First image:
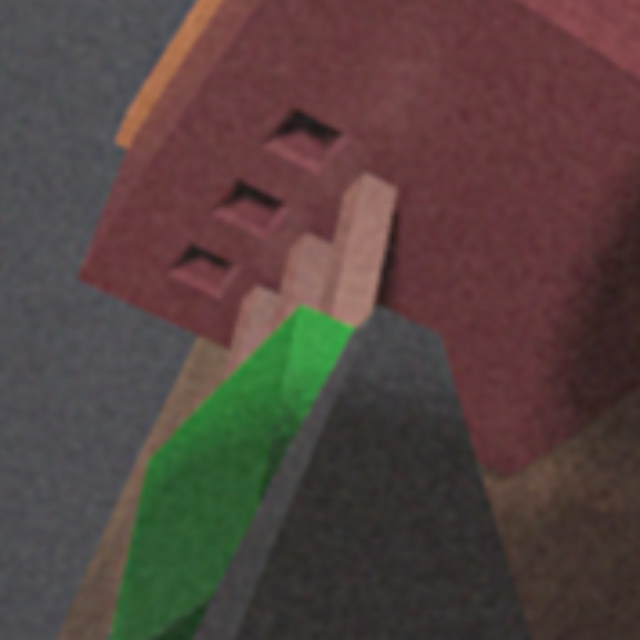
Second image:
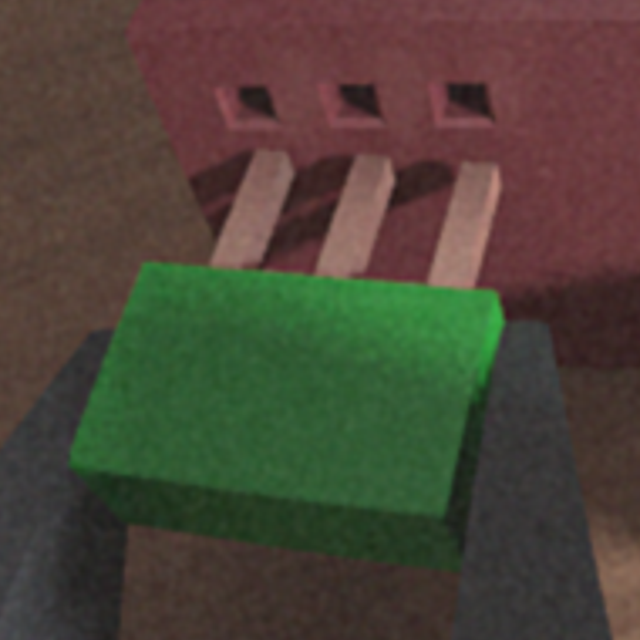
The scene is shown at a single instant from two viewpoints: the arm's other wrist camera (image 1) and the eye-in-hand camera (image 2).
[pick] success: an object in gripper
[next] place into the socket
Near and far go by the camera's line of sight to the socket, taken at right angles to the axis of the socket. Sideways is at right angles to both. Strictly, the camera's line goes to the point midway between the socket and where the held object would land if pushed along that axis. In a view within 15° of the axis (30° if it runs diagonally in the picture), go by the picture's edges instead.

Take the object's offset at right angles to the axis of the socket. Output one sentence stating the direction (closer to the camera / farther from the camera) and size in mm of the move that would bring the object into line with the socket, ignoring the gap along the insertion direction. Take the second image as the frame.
Move it 5.7 mm closer to the camera.

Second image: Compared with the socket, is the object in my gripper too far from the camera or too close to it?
It's too far from the camera.

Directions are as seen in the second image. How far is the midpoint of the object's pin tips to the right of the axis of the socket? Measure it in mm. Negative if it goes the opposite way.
4.3

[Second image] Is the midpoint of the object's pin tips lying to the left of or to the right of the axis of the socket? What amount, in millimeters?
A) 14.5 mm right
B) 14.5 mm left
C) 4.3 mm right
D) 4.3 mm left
C

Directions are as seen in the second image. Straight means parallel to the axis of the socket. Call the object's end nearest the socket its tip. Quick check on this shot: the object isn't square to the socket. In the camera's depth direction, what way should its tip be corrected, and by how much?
Away from the camera, 4°

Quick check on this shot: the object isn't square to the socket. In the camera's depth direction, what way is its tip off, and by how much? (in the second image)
Toward the camera, 4°

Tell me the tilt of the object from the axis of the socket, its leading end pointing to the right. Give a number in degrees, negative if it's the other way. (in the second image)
3

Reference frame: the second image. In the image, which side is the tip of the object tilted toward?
Right

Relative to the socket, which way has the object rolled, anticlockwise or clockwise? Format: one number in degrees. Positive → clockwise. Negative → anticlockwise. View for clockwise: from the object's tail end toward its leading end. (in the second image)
0

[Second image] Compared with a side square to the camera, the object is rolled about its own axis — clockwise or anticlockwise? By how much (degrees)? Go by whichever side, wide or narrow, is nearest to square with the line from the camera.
25° anticlockwise
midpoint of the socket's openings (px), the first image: [251, 209]
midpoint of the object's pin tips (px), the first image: [313, 248]
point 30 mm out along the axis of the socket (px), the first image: [179, 465]
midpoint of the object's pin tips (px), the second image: [375, 167]
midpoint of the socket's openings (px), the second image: [352, 106]
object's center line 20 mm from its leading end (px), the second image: [324, 321]
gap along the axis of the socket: 2.3 mm
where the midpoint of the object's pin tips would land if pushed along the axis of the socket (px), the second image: [379, 151]
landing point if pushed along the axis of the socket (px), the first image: [318, 231]

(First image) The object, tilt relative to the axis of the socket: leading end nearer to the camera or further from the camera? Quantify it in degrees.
5° nearer

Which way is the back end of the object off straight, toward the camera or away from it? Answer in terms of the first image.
Away from the camera, by 5°.
